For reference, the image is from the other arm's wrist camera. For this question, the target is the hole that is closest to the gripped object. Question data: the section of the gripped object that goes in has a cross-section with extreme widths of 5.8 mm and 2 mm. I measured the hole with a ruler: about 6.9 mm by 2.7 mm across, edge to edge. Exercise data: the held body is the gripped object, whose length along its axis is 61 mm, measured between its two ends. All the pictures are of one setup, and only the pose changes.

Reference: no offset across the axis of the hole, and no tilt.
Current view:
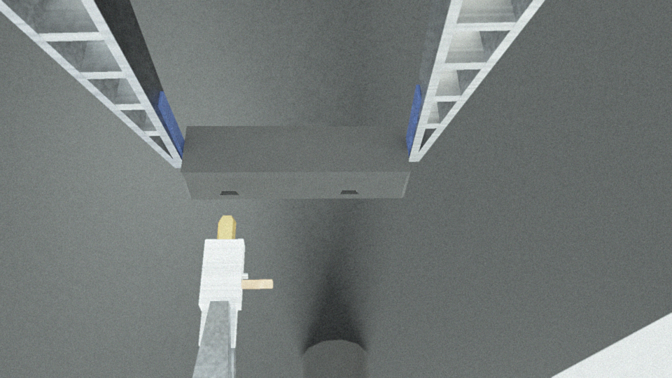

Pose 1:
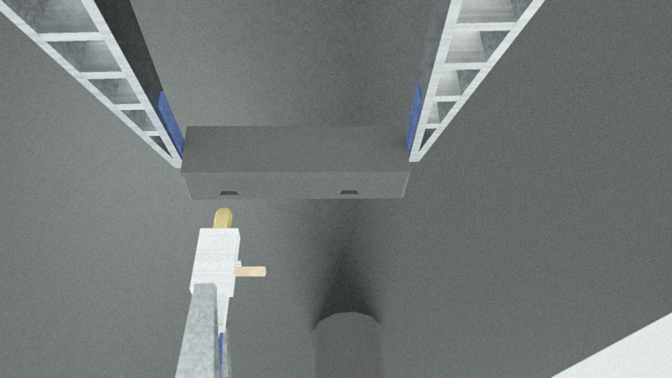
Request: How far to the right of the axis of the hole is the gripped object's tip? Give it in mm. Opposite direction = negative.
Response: -1
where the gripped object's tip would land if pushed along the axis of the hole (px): (225, 193)
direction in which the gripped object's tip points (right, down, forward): [-0.01, -0.77, 0.64]
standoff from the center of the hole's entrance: 6 mm

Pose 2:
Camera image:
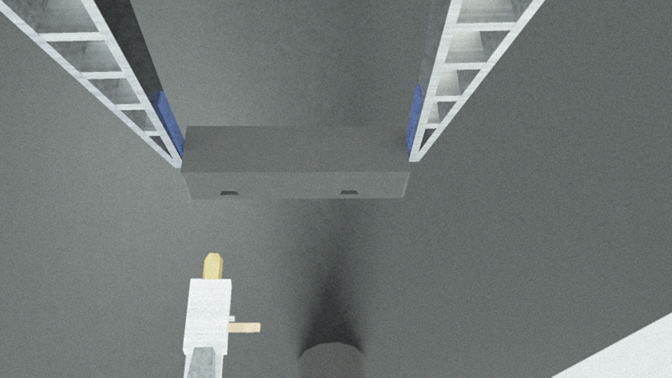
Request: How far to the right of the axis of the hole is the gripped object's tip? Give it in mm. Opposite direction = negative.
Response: -3
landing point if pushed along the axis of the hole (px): (219, 195)
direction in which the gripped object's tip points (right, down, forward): [-0.04, -0.84, 0.54]
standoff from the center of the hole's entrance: 22 mm

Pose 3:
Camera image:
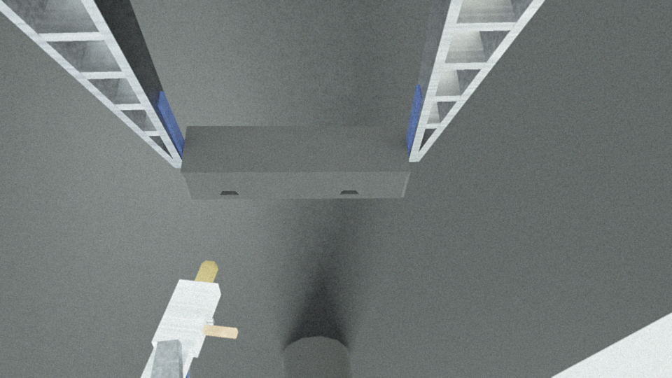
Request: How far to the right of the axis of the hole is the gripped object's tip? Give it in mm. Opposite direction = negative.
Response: -4
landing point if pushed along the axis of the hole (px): (216, 193)
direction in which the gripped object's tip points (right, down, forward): [0.15, -0.67, 0.73]
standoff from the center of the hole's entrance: 26 mm

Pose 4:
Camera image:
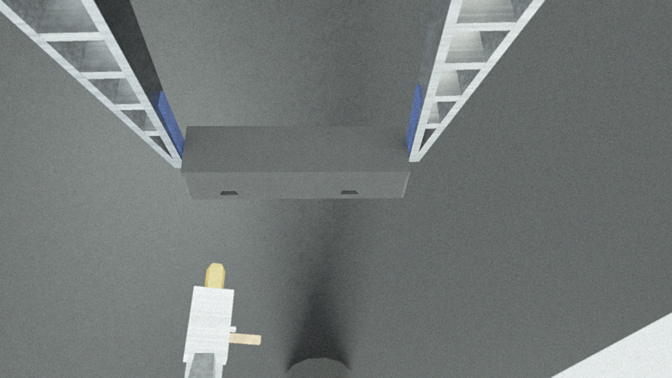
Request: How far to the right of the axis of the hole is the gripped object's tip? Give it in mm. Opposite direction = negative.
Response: -2
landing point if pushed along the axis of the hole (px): (222, 198)
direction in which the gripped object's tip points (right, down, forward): [-0.02, -0.79, 0.61]
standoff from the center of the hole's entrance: 25 mm

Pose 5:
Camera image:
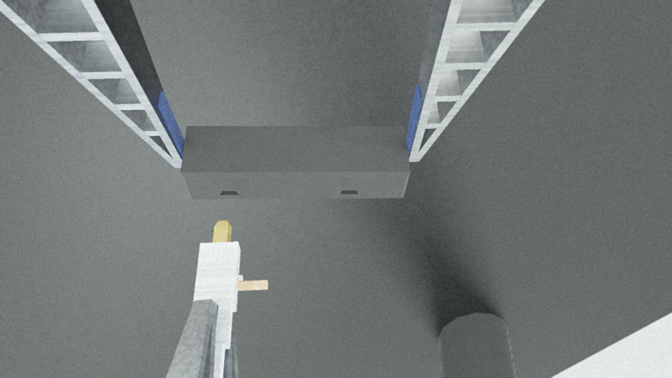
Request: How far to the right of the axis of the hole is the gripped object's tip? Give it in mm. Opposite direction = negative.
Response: -1
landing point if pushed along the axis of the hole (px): (225, 196)
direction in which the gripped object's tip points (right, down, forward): [-0.05, -0.79, 0.61]
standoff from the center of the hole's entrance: 10 mm

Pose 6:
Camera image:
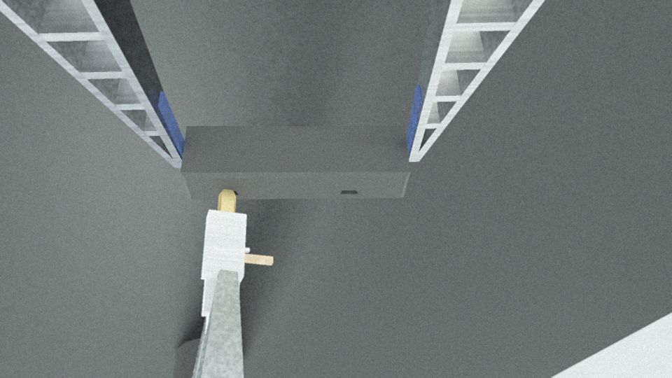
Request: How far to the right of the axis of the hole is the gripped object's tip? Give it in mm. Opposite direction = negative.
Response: 0
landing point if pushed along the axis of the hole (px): (228, 188)
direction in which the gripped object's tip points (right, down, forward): [-0.05, -0.84, 0.54]
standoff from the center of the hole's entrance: 1 mm

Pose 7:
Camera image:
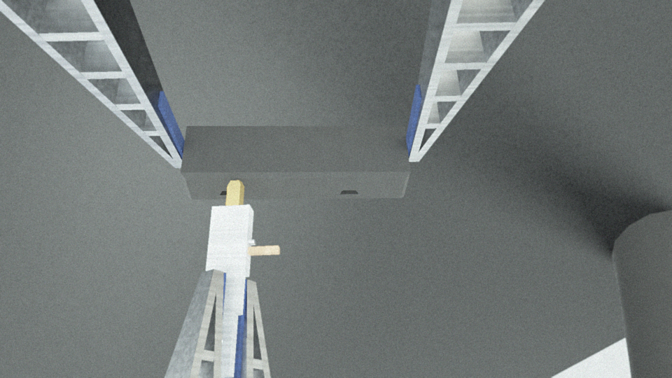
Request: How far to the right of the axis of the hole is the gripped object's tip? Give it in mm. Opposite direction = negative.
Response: 2
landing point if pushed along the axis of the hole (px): (235, 177)
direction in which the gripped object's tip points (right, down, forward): [0.00, -0.90, 0.43]
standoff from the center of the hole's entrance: 1 mm
